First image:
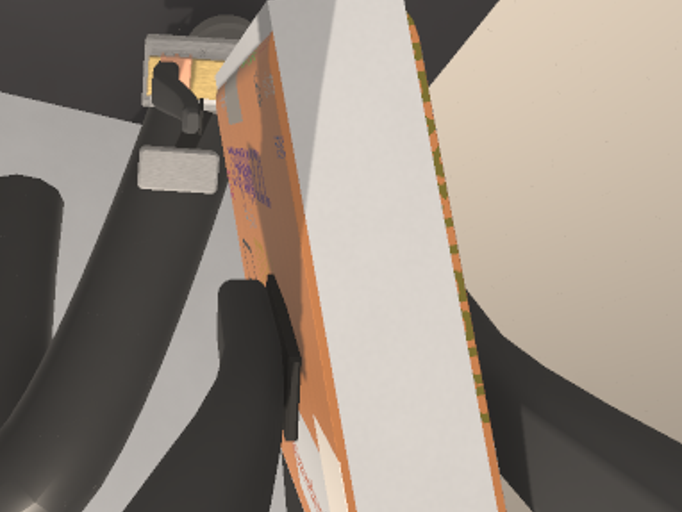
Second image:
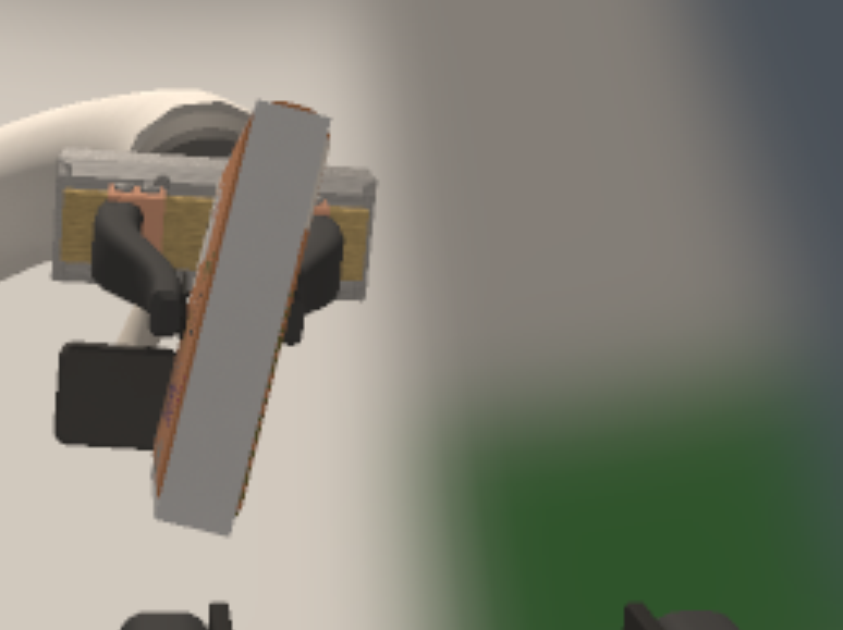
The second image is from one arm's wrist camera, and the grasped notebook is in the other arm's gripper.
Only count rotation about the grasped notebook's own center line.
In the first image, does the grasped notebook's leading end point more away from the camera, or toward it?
Away
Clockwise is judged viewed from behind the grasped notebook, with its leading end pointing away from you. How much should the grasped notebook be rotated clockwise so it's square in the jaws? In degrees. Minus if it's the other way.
10.1
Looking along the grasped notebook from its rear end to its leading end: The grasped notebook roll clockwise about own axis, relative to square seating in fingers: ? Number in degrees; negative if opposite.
-10.1
